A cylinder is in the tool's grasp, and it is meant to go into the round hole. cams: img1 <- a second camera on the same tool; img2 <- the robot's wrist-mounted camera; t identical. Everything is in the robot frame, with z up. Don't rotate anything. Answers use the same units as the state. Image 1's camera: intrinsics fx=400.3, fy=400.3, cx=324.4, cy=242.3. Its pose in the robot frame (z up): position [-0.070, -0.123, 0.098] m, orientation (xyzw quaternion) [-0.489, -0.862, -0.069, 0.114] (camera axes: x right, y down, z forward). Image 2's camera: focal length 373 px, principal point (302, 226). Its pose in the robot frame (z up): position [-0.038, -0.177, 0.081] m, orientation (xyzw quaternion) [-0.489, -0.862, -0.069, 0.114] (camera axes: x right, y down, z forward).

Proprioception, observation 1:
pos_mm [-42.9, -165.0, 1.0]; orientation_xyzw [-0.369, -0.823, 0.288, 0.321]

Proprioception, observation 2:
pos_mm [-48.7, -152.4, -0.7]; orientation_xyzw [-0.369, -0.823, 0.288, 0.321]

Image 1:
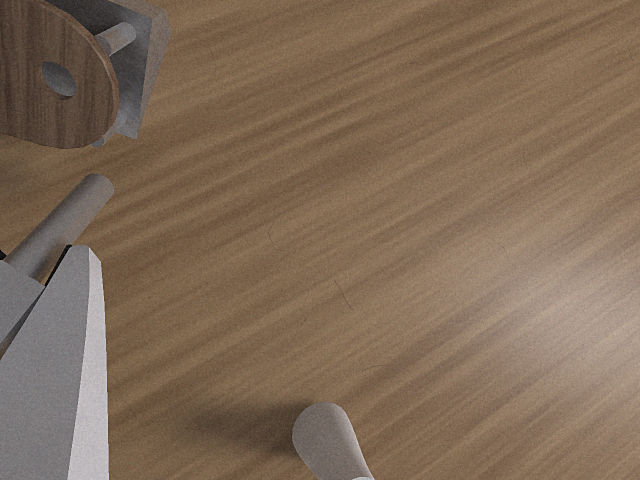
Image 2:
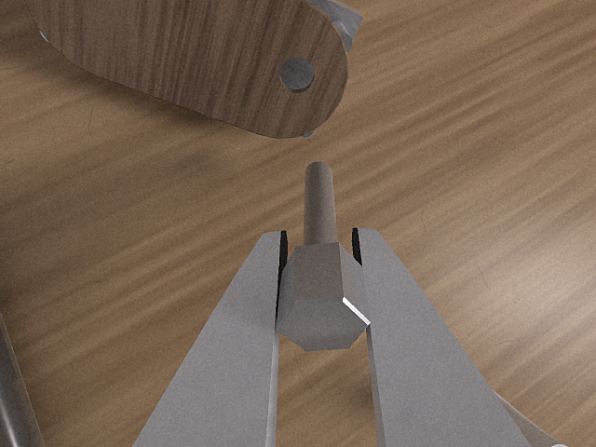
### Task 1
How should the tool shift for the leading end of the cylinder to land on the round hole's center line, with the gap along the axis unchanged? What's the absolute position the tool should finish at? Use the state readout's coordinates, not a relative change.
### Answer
[-60.3, -170.5, 12.4]
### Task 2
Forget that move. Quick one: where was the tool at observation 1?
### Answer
[-42.9, -165.0, 1.0]
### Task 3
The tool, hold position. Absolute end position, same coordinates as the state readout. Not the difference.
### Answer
[-48.7, -152.4, -0.7]
